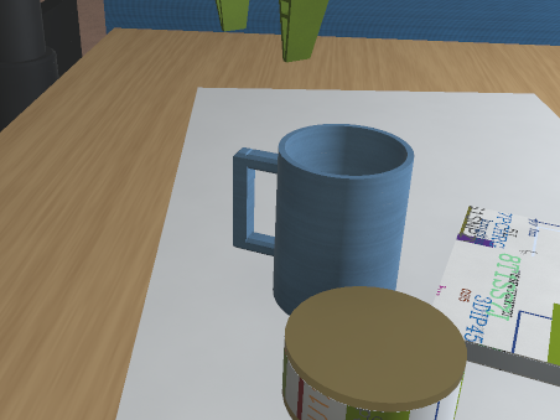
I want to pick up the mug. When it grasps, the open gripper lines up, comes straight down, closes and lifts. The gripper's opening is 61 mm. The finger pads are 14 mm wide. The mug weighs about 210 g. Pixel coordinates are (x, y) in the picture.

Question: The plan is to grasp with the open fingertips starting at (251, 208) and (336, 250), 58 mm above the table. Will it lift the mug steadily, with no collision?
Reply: No
